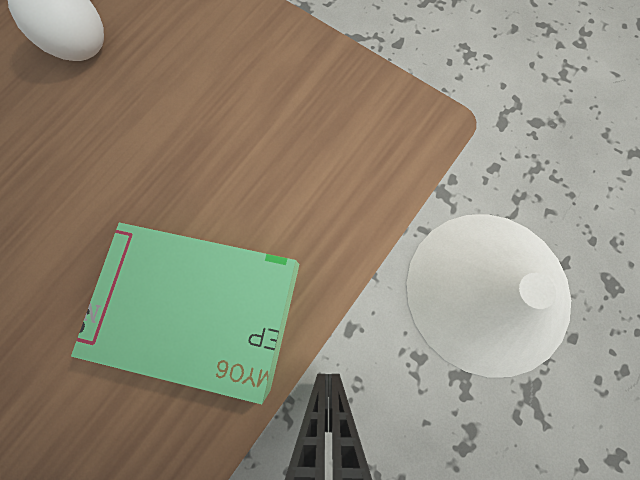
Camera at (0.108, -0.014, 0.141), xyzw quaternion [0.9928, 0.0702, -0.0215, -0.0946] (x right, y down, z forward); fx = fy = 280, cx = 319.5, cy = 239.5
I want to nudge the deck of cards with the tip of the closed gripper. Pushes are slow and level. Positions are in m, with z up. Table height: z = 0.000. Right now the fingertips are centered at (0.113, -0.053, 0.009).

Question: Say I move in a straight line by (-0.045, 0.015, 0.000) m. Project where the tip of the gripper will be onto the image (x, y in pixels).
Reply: (236, 332)

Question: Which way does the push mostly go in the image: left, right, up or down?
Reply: left

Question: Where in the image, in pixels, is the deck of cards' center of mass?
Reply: (194, 306)

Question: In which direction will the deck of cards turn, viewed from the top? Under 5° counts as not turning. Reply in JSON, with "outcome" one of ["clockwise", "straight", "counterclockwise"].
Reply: {"outcome": "straight"}

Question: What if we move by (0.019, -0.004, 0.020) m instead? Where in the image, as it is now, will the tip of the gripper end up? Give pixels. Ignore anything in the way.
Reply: (379, 421)

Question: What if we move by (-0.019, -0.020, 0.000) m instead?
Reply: (277, 428)

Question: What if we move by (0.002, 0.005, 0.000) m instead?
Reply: (334, 374)
